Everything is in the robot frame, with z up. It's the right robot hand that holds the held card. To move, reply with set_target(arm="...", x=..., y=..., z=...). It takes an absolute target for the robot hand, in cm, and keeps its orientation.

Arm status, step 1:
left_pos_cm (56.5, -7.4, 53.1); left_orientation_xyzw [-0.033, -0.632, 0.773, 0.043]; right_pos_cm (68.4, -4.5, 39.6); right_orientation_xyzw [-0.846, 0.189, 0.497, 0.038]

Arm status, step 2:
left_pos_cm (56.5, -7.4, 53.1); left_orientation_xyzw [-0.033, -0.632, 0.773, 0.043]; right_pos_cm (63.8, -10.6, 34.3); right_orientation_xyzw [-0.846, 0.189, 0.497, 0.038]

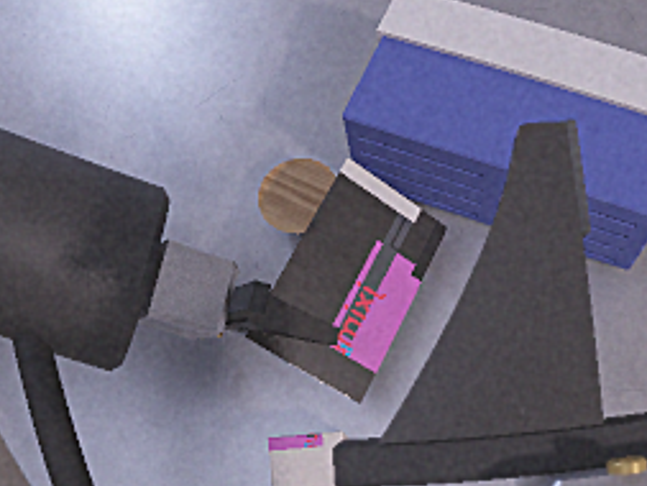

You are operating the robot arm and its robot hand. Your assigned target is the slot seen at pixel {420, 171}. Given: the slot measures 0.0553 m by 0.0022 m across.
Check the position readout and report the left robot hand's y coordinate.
-7.4 cm
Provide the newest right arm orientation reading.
[-0.846, 0.189, 0.497, 0.038]
